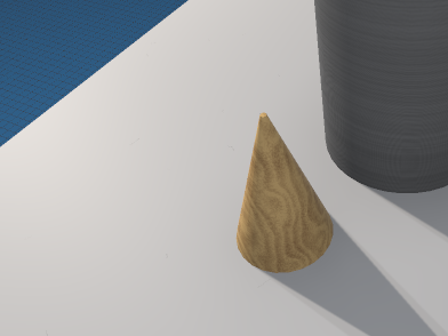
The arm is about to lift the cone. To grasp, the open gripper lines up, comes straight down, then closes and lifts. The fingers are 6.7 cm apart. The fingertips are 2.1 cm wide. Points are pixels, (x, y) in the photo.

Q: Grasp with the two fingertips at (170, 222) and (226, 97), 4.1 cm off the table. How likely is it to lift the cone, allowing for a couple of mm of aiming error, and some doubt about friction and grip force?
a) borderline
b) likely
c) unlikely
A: c
